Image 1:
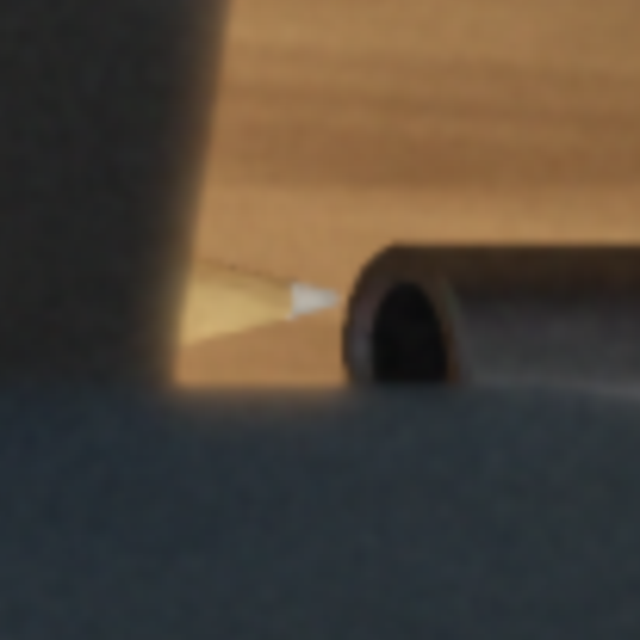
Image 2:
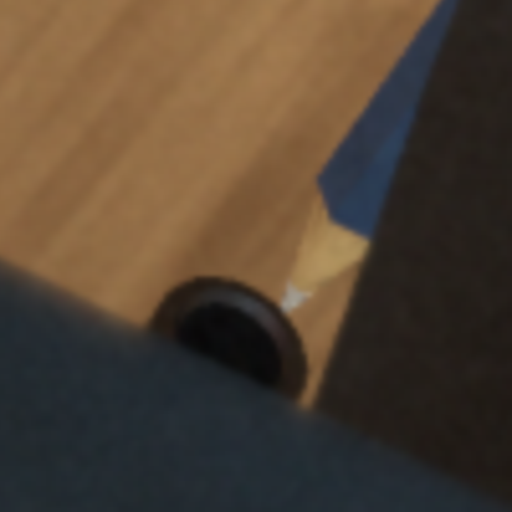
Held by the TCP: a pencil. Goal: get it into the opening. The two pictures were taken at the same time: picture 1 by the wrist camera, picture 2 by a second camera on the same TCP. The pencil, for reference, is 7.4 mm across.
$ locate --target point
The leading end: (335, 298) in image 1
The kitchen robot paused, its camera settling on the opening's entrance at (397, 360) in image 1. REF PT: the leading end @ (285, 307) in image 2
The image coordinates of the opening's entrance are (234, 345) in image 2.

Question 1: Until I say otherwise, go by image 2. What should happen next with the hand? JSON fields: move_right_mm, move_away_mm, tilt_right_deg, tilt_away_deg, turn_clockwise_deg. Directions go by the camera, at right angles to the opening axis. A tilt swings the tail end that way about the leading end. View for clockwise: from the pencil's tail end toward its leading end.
{"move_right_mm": -1.5, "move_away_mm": -3.4, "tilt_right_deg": 0, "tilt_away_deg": 0, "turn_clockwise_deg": 0}
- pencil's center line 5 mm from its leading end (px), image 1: (242, 298)
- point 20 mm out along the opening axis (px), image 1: (20, 360)
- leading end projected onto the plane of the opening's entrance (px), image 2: (270, 329)
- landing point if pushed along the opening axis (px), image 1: (377, 298)
